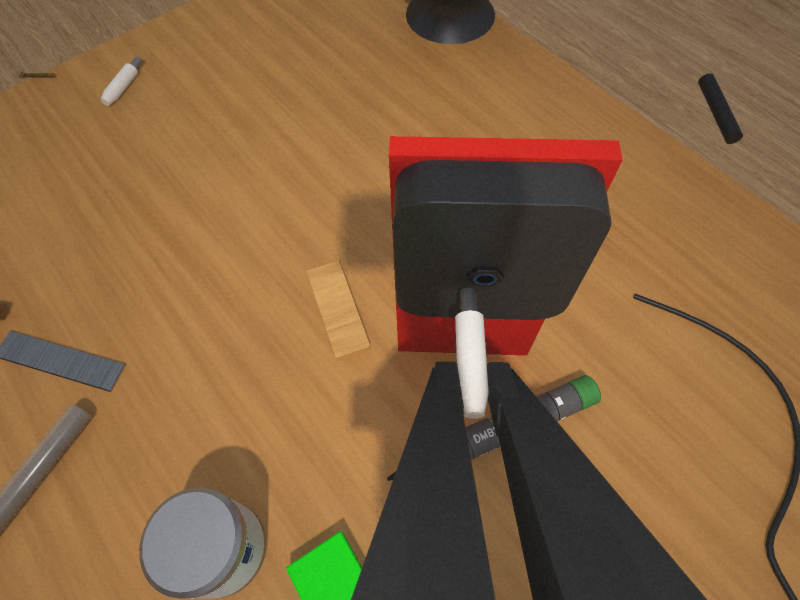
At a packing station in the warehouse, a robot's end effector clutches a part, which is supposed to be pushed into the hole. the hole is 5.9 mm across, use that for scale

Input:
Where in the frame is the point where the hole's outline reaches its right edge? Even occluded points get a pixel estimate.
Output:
(493, 279)
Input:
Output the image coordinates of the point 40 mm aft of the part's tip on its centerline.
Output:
(473, 399)
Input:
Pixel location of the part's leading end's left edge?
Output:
(462, 289)
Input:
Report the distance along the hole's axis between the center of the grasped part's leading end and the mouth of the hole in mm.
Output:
2 mm
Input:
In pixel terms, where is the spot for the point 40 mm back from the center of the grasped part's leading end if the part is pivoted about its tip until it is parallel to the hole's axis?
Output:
(469, 401)
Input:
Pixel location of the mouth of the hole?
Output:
(485, 279)
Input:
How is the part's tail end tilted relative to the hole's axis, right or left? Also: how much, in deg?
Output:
right, 2°
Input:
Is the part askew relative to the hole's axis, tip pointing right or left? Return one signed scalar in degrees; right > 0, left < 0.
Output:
-2
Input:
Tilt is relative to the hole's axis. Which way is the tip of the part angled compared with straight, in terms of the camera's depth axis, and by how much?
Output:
Away from the camera, 3°
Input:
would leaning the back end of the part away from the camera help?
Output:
yes
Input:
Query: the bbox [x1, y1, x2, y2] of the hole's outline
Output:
[476, 275, 493, 283]
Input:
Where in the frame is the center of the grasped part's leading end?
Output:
(467, 289)
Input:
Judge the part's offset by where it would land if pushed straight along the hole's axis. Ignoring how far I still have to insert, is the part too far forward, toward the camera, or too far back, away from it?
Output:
It's too far back.
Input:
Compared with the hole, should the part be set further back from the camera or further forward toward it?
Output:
Further forward
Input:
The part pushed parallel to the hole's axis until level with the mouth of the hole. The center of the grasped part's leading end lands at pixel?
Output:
(467, 285)
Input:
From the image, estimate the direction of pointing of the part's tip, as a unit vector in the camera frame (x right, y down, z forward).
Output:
[0.02, -0.86, 0.52]
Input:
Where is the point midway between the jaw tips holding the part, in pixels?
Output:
(471, 376)
